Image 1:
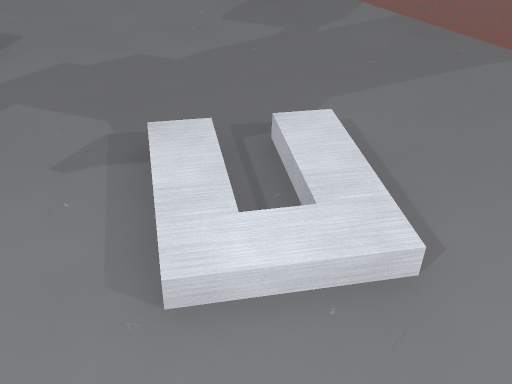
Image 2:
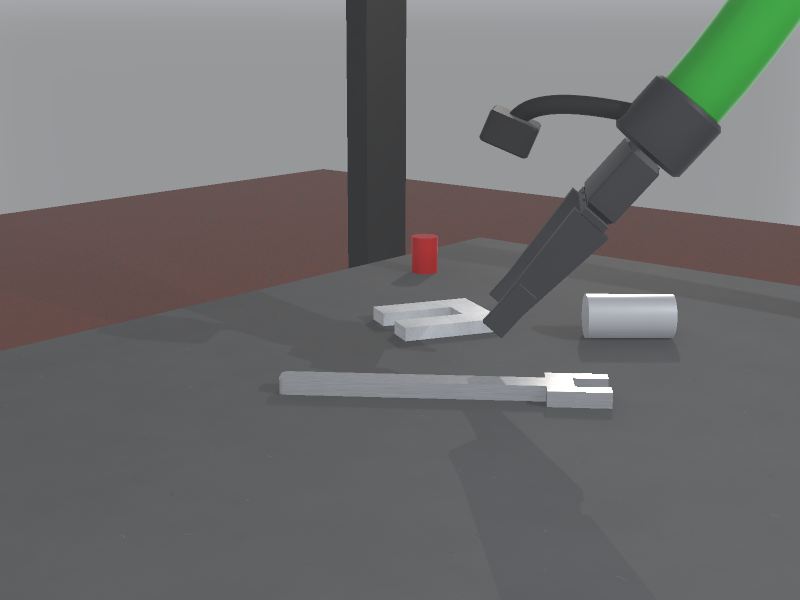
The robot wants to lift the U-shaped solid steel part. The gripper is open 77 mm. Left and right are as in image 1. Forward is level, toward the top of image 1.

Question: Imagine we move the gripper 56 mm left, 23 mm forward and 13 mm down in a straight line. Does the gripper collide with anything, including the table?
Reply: No.
